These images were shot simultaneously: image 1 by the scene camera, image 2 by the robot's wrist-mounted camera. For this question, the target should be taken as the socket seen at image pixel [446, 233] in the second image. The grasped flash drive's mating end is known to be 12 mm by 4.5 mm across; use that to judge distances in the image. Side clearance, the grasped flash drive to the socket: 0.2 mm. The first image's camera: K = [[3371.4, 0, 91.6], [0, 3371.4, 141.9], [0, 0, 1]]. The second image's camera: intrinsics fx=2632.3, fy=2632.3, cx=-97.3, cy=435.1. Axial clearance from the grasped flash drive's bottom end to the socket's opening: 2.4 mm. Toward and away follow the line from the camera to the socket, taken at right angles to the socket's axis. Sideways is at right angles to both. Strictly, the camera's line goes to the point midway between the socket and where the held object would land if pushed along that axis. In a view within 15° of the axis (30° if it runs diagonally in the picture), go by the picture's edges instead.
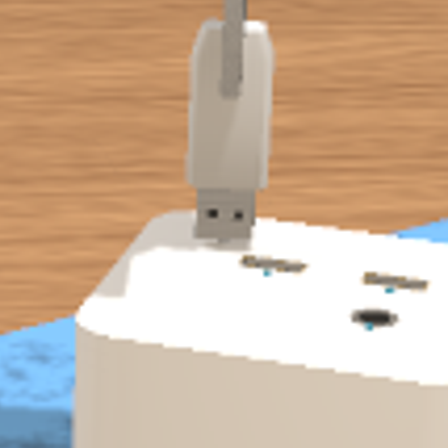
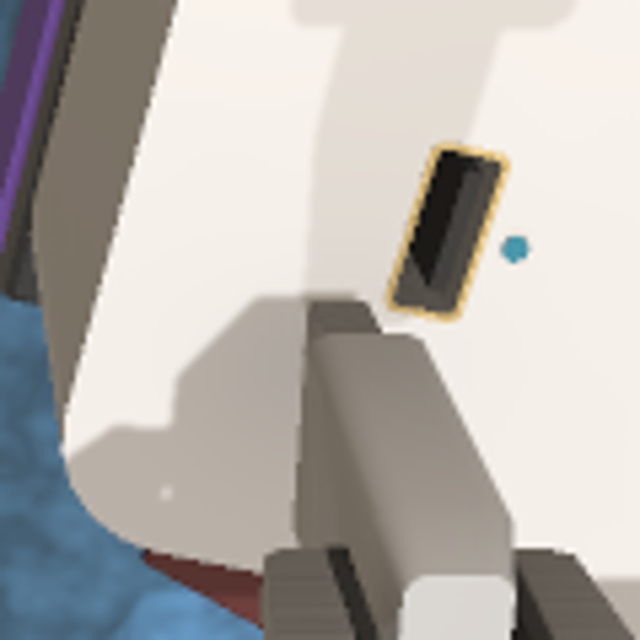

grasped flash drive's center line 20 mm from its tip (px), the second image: (377, 486)
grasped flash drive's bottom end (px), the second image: (332, 373)
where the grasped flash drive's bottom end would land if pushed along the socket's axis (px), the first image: (224, 247)
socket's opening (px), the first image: (272, 264)
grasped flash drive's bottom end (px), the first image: (224, 236)
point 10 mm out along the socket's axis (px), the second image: (474, 280)
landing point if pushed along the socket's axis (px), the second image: (327, 361)
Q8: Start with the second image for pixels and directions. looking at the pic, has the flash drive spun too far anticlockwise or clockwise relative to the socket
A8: anticlockwise
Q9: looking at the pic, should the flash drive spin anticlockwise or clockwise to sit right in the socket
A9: clockwise
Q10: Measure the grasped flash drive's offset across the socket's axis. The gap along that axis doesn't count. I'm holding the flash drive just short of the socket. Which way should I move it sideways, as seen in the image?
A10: Right.
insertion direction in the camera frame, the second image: [0.00, -0.40, 0.92]
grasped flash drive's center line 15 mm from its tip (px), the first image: (227, 168)
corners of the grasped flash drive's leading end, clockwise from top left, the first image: (196, 230), (253, 234), (253, 242), (195, 238)
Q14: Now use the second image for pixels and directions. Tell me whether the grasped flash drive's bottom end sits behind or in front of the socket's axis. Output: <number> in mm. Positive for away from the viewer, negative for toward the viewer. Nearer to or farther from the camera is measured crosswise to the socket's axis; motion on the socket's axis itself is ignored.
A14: +5.3
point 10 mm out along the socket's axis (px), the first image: (275, 219)
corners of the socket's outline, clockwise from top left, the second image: (439, 147), (504, 161), (453, 316), (390, 303)
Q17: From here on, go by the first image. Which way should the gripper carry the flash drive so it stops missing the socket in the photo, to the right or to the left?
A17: It should carry it to the right.
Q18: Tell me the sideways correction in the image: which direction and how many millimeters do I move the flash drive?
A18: Right, 10.2 mm
